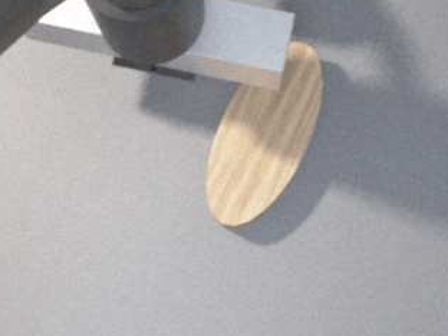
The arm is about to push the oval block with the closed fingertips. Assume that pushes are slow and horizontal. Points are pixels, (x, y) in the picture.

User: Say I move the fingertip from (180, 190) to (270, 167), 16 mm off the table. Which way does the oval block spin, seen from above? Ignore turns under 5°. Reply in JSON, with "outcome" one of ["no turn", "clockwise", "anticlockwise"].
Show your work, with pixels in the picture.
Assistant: In the picture, it goes mostly right.
The center of mass is at (264, 136).
The push's line passes below the center of mass.
Pushing right, below the center of mass, turns it counterclockwise.
Answer: {"outcome": "anticlockwise"}
